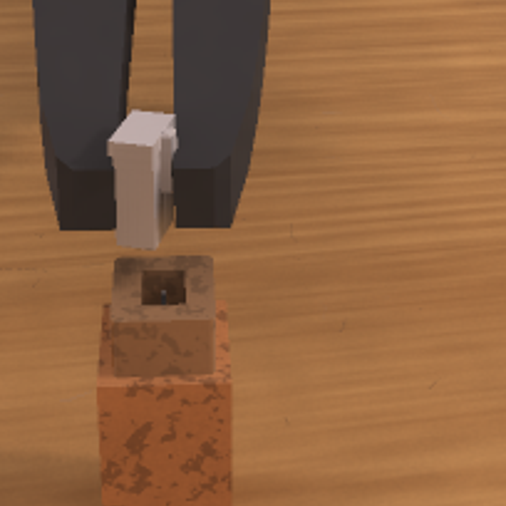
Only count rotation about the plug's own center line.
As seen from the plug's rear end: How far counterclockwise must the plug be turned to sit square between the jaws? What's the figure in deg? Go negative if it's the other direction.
+16
